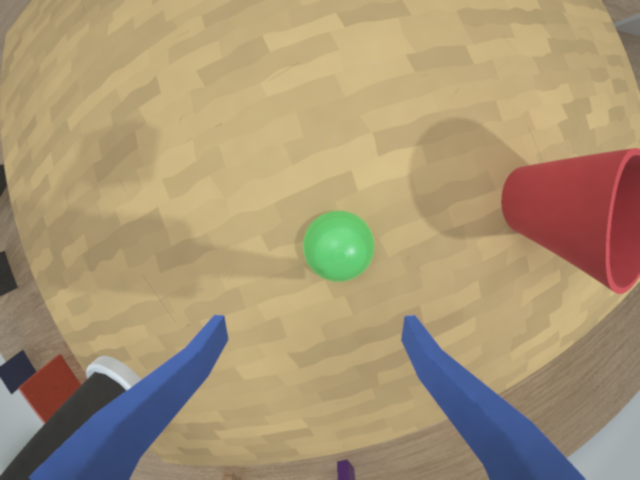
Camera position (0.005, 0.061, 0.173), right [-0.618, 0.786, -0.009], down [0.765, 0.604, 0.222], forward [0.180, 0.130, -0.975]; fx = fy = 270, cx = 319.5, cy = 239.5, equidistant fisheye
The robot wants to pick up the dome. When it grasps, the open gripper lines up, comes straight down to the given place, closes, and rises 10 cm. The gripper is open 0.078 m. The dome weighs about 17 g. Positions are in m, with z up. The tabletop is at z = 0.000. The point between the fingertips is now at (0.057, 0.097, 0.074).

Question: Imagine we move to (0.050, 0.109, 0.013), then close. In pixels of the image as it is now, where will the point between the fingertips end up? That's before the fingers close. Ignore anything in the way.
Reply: (337, 282)

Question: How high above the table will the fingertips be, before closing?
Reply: 0.013 m

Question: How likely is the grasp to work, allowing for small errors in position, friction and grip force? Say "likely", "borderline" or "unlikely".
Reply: unlikely
